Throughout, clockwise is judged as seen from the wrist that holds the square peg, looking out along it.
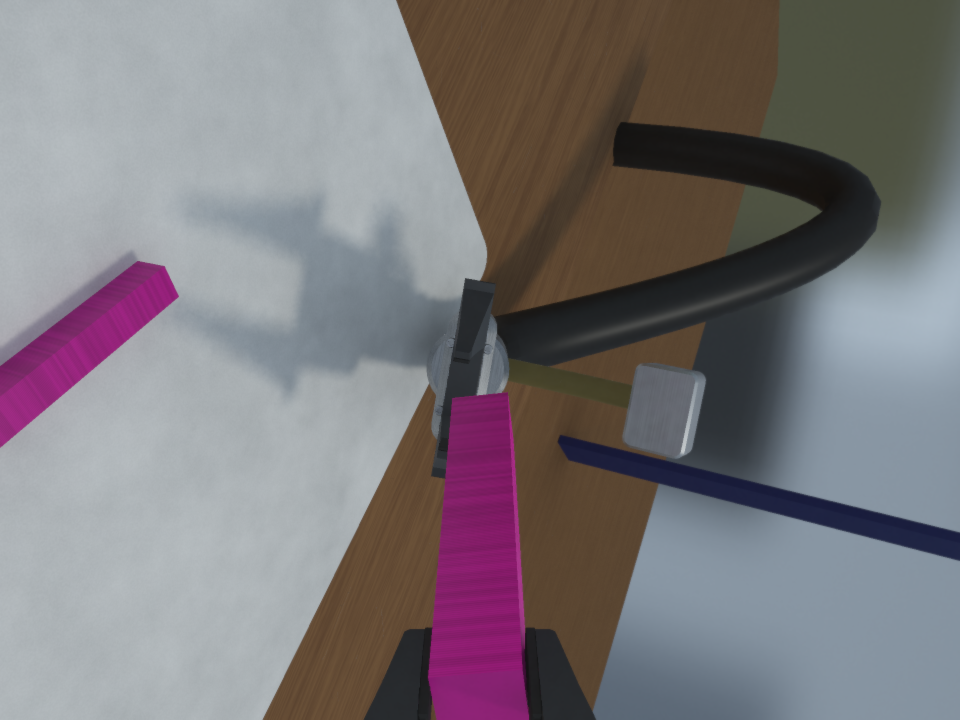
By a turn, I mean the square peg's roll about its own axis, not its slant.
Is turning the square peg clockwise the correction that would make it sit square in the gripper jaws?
yes

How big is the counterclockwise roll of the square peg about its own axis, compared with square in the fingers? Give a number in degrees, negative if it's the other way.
7
